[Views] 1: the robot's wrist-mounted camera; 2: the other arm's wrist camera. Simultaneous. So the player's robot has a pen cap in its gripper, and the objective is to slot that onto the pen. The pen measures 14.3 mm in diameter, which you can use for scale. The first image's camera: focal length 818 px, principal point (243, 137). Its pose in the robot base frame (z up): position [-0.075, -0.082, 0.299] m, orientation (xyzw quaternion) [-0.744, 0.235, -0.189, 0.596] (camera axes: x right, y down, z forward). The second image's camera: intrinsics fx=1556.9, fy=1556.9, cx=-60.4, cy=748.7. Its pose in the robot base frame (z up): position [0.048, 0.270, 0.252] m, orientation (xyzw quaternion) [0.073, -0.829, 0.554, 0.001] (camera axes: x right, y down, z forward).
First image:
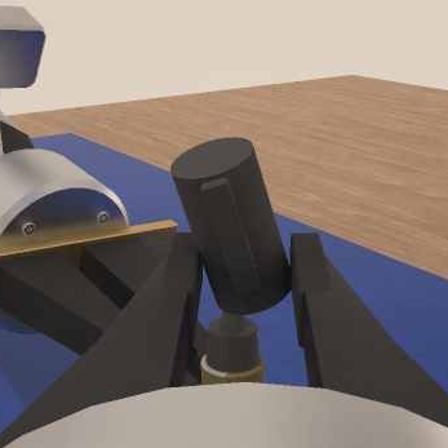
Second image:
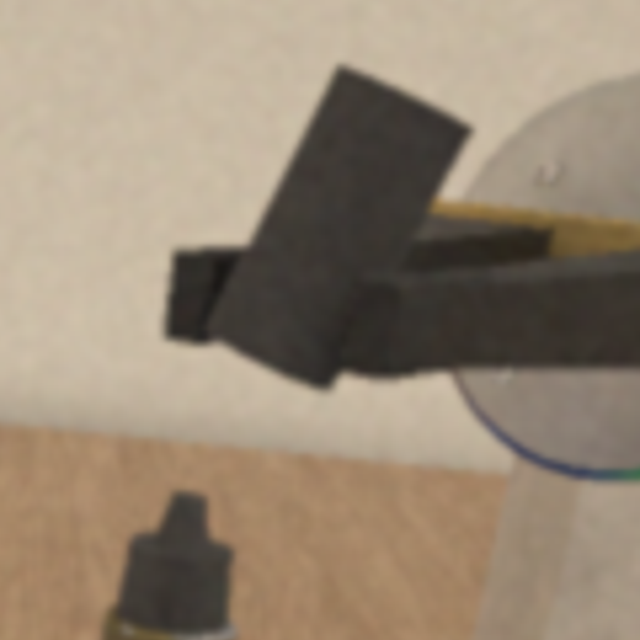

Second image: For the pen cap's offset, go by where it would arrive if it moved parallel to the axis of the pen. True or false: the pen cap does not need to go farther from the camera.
True
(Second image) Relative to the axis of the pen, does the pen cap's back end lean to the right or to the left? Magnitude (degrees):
19° right
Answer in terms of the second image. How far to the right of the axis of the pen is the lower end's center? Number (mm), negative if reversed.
7.1
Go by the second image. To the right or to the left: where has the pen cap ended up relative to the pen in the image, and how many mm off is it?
To the right, 7.1 mm
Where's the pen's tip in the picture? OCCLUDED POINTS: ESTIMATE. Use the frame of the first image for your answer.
(232, 304)
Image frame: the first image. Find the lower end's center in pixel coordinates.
(254, 290)
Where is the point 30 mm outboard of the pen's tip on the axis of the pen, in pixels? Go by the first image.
(232, 193)
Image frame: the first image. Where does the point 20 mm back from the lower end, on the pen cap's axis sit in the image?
(230, 216)
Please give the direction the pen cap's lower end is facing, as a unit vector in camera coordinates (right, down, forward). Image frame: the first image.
[0.27, 0.88, 0.38]
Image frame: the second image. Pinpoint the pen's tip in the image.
(189, 495)
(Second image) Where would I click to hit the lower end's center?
(267, 361)
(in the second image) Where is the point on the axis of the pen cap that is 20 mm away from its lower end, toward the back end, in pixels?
(344, 214)
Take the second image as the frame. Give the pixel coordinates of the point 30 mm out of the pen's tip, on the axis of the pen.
(227, 237)
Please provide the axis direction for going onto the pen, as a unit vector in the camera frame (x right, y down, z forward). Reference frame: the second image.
[-0.08, 0.92, 0.39]
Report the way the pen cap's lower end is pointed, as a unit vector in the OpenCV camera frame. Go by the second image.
[-0.40, 0.83, 0.40]
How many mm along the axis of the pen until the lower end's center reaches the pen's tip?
13.7 mm
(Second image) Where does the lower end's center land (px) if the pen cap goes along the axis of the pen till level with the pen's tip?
(250, 465)
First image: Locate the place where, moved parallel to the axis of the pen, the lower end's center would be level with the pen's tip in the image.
(254, 345)
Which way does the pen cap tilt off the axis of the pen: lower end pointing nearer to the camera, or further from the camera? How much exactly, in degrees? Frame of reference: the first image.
11° further
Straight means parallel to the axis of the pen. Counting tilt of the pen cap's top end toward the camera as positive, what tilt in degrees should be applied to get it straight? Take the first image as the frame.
-11°
